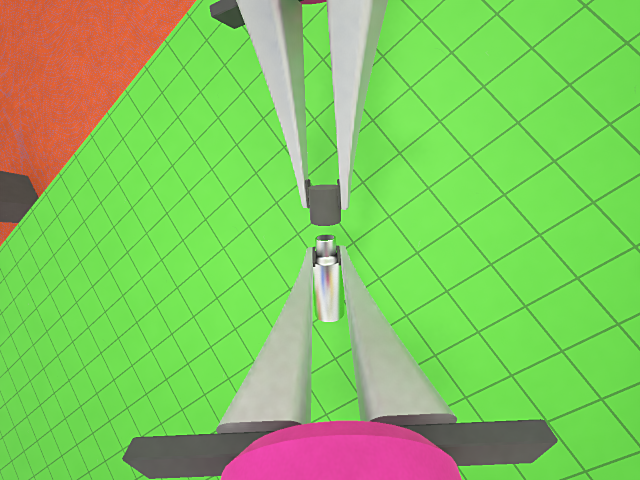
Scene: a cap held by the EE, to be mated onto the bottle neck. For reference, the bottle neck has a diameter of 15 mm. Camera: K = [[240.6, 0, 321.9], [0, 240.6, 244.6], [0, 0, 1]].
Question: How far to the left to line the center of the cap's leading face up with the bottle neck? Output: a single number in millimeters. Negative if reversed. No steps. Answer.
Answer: +0.8

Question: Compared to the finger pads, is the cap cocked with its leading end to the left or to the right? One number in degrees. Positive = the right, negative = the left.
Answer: -2
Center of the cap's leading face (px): x=325, y=221
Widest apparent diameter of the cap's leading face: 31 px
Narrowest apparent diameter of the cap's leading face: 9 px
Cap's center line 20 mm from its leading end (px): x=324, y=192
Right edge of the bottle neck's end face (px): x=335, y=236
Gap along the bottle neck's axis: 11.4 mm
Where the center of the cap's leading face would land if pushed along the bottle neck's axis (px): x=326, y=236
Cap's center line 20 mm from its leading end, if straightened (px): x=324, y=192
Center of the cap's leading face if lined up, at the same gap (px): x=324, y=222
